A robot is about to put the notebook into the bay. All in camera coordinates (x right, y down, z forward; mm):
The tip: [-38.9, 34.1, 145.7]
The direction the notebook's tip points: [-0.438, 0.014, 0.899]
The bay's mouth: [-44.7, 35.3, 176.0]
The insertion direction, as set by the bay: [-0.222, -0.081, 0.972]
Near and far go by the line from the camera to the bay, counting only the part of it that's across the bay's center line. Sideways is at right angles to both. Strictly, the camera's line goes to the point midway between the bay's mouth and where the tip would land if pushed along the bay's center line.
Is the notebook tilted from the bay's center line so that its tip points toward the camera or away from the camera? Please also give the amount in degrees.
away, 7°
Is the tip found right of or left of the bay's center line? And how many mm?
left, 1.4 mm
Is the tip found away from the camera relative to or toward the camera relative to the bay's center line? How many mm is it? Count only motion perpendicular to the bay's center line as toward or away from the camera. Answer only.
toward, 3.5 mm
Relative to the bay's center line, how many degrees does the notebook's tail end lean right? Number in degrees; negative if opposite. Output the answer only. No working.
13
